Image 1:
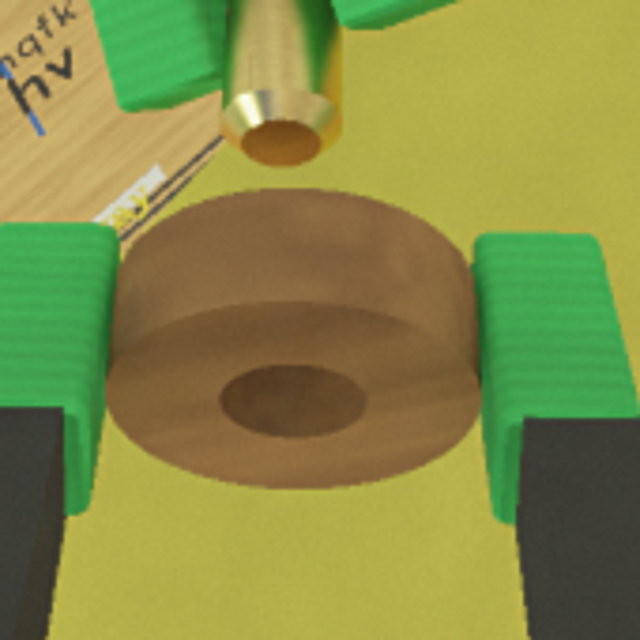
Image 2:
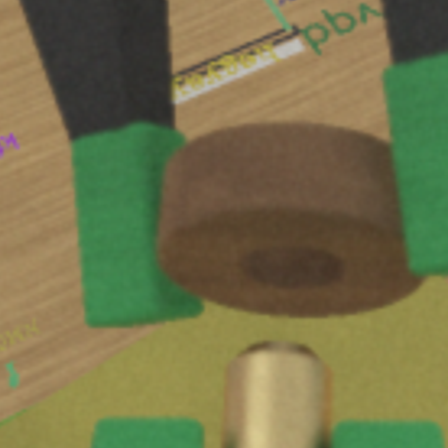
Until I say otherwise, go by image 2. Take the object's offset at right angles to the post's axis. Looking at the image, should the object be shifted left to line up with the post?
Yes

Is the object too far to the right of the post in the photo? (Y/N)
Y

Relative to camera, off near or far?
Far
